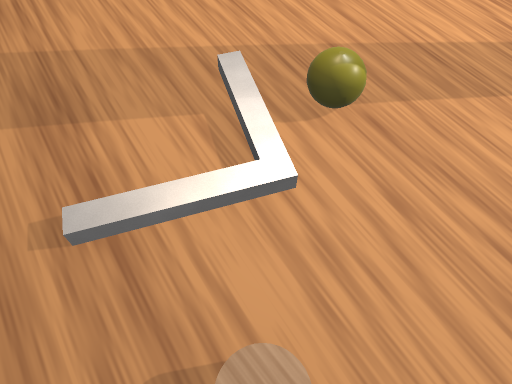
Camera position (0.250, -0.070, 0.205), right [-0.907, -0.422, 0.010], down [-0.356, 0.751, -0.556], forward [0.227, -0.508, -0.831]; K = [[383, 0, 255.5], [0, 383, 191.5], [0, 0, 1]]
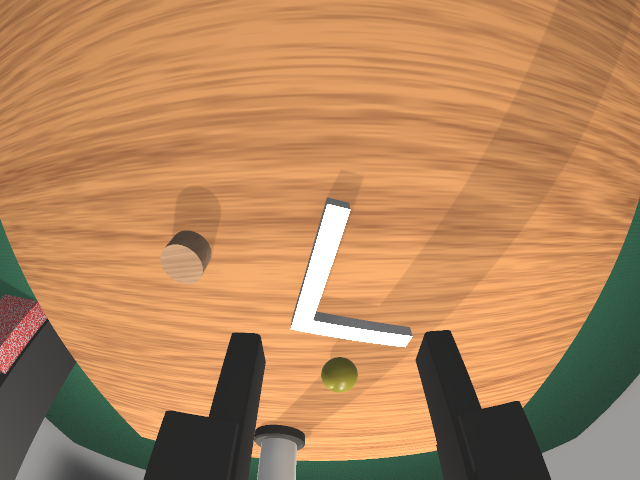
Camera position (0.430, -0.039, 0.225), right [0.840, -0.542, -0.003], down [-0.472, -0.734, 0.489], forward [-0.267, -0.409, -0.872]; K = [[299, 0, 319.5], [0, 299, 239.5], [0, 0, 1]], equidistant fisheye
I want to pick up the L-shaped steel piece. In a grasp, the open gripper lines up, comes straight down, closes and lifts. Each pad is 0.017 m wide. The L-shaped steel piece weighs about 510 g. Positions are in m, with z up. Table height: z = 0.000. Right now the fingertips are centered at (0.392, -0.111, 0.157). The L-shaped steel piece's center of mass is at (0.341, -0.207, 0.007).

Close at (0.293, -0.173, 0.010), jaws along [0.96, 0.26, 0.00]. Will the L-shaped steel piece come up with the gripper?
No.
